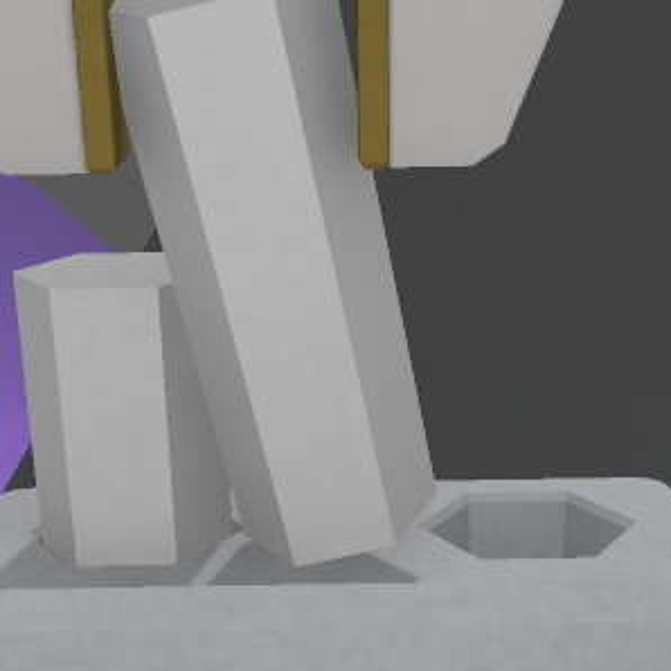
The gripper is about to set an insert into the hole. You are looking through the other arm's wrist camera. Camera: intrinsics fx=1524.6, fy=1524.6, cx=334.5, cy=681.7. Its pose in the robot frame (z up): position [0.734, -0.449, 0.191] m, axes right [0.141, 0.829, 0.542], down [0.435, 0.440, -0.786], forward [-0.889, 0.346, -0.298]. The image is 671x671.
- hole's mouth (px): (527, 523)

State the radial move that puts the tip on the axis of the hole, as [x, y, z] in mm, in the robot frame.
[-0.2, 7.9, 5.4]
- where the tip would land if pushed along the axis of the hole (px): (340, 537)
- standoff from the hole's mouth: 1.3 mm

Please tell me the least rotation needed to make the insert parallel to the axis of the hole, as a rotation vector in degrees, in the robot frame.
[-12, -6, -4]

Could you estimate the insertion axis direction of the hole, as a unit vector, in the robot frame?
[0.00, 0.56, -0.83]

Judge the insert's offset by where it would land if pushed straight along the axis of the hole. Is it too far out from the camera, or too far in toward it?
Too far in toward the camera, 2.1 mm.

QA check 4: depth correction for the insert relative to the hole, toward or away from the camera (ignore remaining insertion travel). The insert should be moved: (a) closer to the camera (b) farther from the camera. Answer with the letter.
b

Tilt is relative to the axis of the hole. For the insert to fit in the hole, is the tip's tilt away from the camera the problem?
Yes

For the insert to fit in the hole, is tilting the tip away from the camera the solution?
No
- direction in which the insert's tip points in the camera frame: [0.21, 0.80, 0.56]
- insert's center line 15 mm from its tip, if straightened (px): (334, 199)
